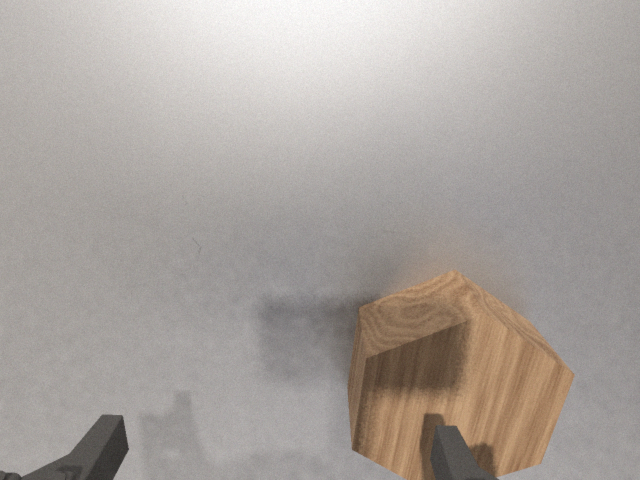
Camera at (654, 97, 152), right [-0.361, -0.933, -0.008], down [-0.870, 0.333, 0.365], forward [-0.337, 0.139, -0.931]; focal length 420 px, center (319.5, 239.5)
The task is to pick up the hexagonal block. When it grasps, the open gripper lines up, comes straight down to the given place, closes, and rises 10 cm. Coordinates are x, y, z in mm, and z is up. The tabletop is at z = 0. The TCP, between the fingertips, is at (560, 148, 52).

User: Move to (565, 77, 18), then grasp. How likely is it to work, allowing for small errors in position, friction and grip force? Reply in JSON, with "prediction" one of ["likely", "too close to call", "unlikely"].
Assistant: {"prediction": "unlikely"}

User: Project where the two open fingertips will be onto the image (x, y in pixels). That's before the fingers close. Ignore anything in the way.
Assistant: (332, 294) and (597, 303)

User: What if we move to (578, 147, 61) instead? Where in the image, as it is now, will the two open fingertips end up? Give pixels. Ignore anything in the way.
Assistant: (79, 414) and (425, 425)

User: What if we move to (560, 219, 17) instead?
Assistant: (13, 412) and (246, 419)

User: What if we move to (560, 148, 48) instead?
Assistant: (131, 422) and (429, 432)

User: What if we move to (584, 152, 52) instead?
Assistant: (71, 380) and (396, 390)

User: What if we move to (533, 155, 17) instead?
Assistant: (182, 417) and (413, 424)

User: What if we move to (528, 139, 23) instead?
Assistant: (219, 428) and (459, 436)
